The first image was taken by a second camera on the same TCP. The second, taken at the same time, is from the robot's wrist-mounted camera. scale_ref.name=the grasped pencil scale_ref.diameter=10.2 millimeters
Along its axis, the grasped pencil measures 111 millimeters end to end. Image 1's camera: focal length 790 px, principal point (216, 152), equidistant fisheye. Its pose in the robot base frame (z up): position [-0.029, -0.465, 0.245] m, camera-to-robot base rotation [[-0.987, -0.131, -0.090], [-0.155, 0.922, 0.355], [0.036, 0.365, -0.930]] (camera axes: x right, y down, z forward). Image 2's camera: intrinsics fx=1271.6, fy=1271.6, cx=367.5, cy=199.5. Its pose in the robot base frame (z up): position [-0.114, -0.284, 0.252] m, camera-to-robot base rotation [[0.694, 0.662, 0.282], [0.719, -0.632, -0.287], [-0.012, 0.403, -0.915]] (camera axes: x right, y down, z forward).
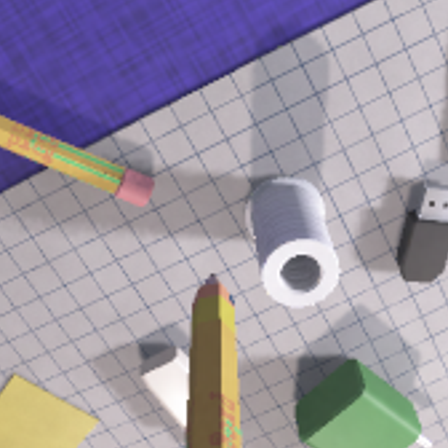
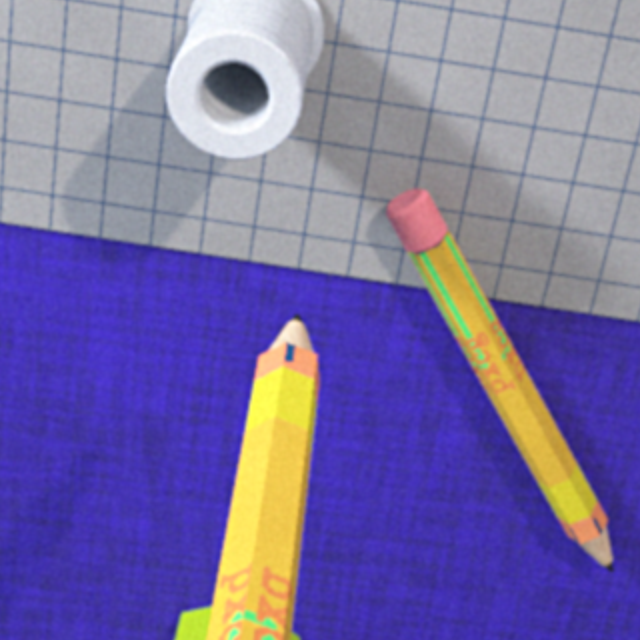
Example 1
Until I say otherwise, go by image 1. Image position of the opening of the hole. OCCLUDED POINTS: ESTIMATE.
(300, 274)

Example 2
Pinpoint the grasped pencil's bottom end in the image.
(213, 274)

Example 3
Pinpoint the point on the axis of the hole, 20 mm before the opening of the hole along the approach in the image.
(310, 310)

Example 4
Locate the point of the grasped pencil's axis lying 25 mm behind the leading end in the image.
(212, 321)

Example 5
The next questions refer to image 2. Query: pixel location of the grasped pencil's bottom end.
(297, 316)

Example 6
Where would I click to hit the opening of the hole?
(234, 97)

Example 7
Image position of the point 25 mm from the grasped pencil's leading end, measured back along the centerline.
(283, 411)

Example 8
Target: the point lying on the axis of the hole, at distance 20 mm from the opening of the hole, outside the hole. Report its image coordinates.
(220, 138)

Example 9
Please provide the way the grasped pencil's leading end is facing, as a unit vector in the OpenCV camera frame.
[0.03, -0.48, 0.88]

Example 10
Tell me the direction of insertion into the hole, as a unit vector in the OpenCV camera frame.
[0.01, -0.40, 0.92]

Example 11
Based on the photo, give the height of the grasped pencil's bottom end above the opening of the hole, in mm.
26.2

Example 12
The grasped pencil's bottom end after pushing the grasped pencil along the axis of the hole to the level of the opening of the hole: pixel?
(306, 246)

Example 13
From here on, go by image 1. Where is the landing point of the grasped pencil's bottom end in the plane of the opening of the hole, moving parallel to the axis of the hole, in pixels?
(210, 228)

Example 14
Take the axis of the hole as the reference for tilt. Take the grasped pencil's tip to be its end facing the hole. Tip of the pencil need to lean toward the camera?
Yes

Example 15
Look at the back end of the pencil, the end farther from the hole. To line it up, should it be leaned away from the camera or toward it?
Away

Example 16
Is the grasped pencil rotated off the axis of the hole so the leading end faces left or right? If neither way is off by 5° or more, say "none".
none

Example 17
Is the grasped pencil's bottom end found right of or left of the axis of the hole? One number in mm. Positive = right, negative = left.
-23.9

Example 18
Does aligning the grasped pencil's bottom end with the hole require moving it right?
yes

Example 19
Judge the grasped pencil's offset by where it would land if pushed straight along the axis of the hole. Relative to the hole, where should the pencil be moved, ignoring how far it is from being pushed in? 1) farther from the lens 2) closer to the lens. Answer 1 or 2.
1

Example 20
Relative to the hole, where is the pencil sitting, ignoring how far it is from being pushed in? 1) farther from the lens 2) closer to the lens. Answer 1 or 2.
2

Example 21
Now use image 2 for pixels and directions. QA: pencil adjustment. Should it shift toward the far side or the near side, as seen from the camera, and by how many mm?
Near side, 25.4 mm

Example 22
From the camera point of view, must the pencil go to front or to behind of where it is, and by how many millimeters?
To front, 25.4 mm

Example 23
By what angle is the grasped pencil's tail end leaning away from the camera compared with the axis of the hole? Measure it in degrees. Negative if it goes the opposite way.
5

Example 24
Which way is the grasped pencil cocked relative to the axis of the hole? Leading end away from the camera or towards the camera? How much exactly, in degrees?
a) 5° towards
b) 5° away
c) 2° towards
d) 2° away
a
